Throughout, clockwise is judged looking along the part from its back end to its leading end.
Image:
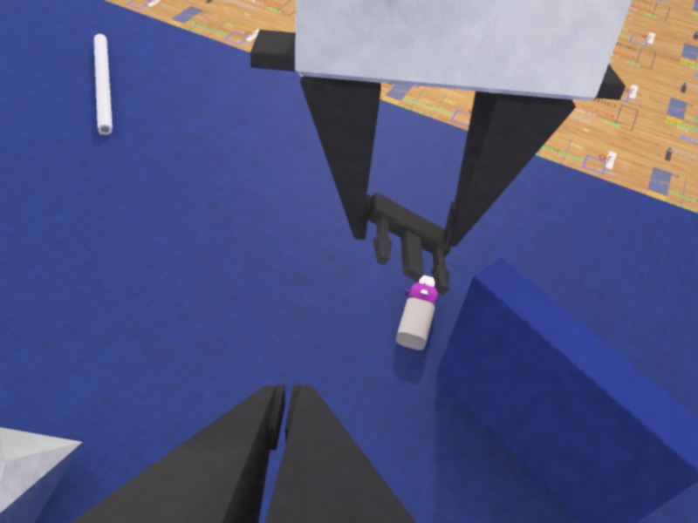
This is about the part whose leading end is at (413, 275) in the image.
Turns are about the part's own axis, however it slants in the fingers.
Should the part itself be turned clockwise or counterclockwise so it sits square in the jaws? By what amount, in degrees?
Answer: 27.6° clockwise
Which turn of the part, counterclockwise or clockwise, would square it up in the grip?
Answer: Clockwise
